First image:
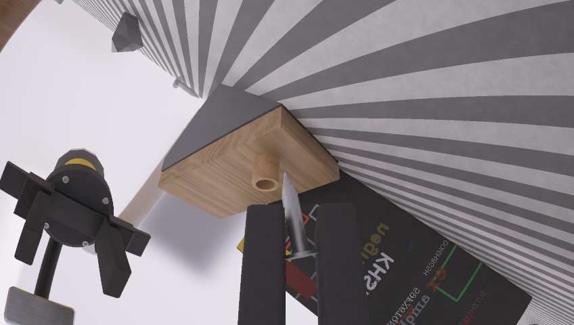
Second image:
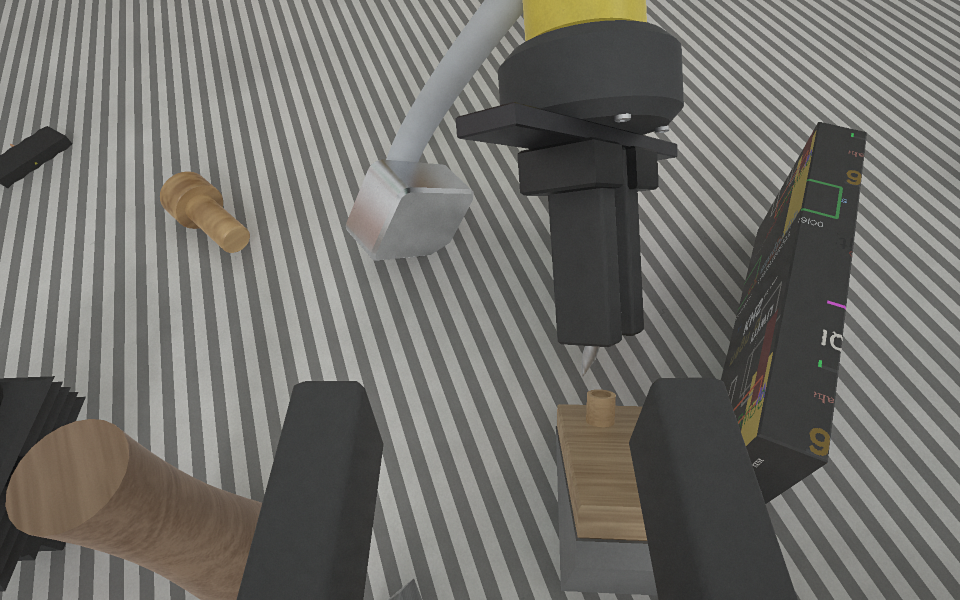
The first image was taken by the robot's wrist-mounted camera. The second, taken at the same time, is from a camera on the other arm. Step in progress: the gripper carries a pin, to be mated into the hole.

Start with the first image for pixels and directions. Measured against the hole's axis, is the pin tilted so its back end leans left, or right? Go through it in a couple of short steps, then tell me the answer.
Leading end at (285, 172)
20 mm back along its center line: (297, 233)
If it were straight, that would be at (284, 231)
The difference has a component of 13.7 px right
At about 3.4 px/mm, that's 13.7 / 3.4 = 4.0 mm
Its back end leans asin(4.0 / 20) = 12° that way, so its leading end points left
So: right
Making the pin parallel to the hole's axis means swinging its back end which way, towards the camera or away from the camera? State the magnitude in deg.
towards, 12 deg
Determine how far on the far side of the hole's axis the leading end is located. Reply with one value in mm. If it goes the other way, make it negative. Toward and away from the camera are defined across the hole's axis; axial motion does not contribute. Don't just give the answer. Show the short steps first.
The first image: leading end at (285, 172), hole at (265, 184)
The second image: leading end at (582, 376), hole at (601, 394)
Let g be the gap along the axis, d the offset away from the first image's camera, and s the offset to the right in the first image
s ≈ 6.5 mm
In the first image it looks -4.1 mm out along the axis: 0.86 g + 0.51 d - 0.02 s = -4.1
In the second image it looks -7.1 mm across the axis (right is positive): 0.88 d + 0.48 s = -7.1
Solving: g = 2.3 mm, d = -11.6 mm
So: -11.6
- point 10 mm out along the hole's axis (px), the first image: (264, 209)
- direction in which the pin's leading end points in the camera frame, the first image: [-0.19, -0.91, 0.38]
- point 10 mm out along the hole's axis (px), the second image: (602, 366)
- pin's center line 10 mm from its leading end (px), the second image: (590, 351)
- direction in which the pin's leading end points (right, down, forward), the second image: [-0.29, 0.94, 0.15]
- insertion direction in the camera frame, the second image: [0.00, 0.98, 0.18]
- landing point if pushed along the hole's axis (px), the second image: (582, 382)
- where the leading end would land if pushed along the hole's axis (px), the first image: (285, 167)
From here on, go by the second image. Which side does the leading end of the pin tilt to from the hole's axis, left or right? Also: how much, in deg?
left, 16 deg
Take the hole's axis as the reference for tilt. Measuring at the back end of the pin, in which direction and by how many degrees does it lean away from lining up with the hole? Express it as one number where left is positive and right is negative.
-16°
